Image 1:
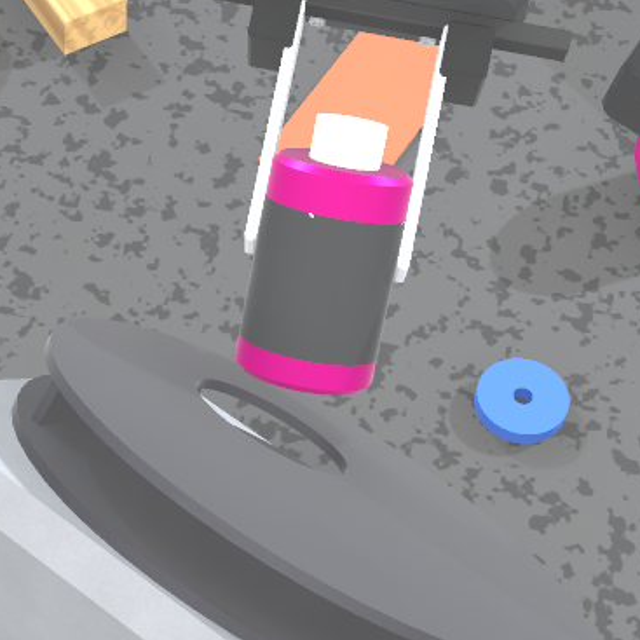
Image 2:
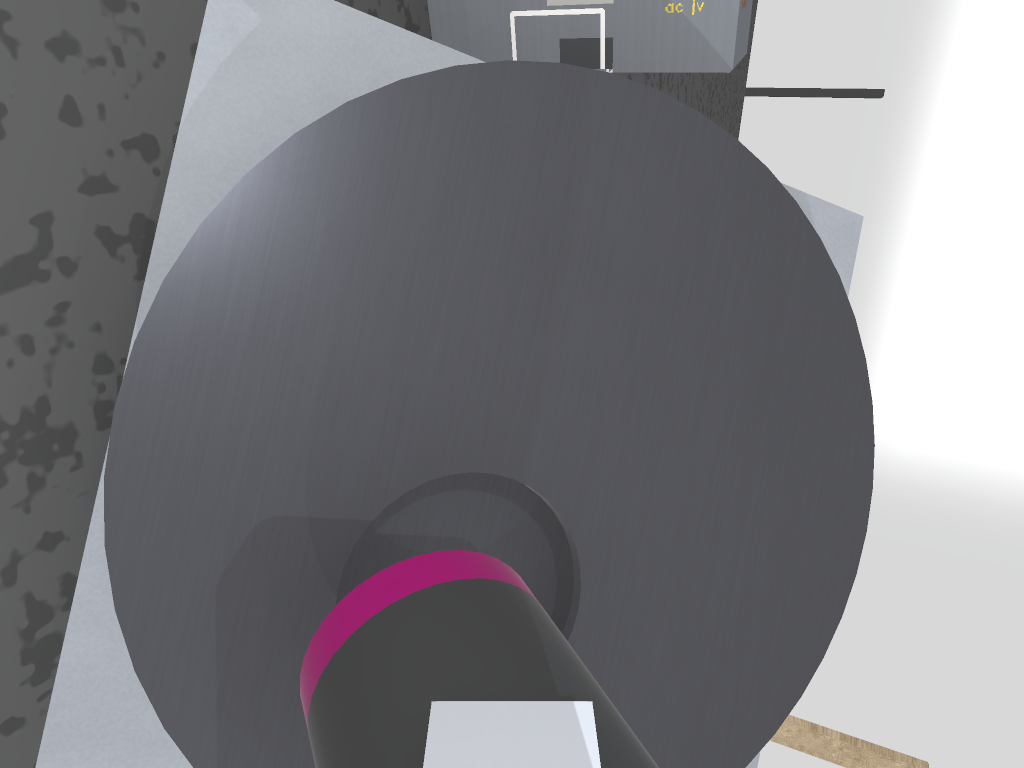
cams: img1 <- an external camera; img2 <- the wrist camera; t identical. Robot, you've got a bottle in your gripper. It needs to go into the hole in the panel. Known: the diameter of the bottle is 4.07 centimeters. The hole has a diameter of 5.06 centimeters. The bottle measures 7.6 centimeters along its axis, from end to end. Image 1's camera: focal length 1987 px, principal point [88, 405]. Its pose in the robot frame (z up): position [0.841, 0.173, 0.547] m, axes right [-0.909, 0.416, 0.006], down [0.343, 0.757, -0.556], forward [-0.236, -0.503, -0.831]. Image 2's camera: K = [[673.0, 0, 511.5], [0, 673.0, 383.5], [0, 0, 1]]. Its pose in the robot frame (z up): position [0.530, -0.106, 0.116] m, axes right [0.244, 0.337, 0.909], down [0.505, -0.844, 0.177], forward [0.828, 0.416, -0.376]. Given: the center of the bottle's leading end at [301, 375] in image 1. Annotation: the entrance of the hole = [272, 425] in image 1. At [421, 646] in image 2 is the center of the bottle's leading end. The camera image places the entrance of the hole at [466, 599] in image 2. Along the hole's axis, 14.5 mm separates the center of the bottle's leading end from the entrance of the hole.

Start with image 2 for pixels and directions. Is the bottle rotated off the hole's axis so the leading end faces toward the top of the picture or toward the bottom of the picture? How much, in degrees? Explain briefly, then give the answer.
Leading end at [421, 646]
10 mm back along its center line: [441, 689]
If it were straight, that would be at [436, 672]
The difference has a component of 19.6 px toward the bottom of the picture
At about 6.21 px/mm, that's 19.6 / 6.21 = 3.2 mm
Its back end leans asin(3.2 / 10) = 19° that way, so its leading end points toward the top of the picture
Answer: Up, 19 deg
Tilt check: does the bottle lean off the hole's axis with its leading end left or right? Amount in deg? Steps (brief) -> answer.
Leading end at [421, 646]
10 mm back along its center line: [441, 689]
If it were straight, that would be at [436, 672]
The difference has a component of 5.1 px right
At about 6.28 px/mm, that's 5.1 / 6.28 = 0.8 mm
Its back end leans asin(0.8 / 10) = 5° that way, so its leading end points left
Answer: Left, 5 deg
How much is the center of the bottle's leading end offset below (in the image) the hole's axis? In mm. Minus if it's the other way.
1.2
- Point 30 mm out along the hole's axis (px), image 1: [324, 338]
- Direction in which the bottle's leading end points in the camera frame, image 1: [-0.16, 0.95, 0.28]
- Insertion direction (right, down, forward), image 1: [-0.47, 0.84, 0.27]
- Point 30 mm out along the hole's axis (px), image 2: [525, 666]
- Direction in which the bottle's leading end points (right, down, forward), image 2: [-0.42, -0.36, 0.83]
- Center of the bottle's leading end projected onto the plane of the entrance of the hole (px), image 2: [402, 614]
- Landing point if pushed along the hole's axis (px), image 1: [276, 416]
